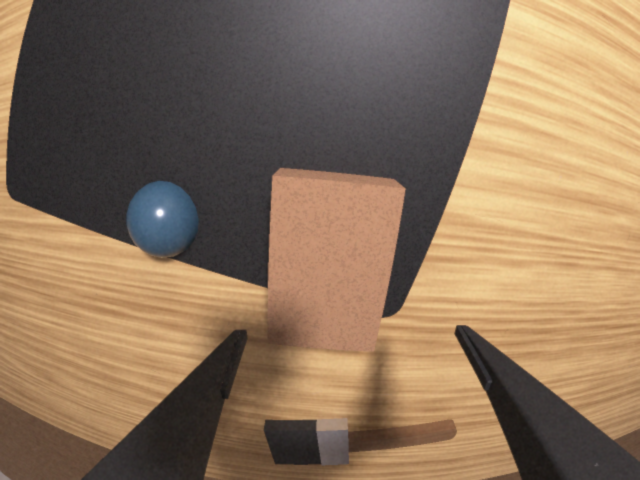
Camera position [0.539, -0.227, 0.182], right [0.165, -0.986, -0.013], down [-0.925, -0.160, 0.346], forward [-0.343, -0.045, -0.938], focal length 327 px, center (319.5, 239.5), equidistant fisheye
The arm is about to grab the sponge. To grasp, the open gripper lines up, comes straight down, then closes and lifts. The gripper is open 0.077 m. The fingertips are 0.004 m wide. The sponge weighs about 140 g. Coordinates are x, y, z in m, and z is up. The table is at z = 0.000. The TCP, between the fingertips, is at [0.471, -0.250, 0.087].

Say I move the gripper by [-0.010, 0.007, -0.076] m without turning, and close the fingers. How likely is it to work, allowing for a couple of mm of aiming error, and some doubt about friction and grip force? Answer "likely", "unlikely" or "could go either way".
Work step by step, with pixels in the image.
Open fingertips: [261, 266] and [393, 265]
Their height above the table: 0.011 m
Way in: clear.
The fingers overlap it by 0.017 m from their tips.
Width at the pads: 0.064 m
Once gripped, the pads press on it about 5° from head-on.
Weight: about 140 g
Center of mass: [329, 264], 0.003 m horizontally from the middle of where it's gripped
The pads can hold that.
Answer: likely
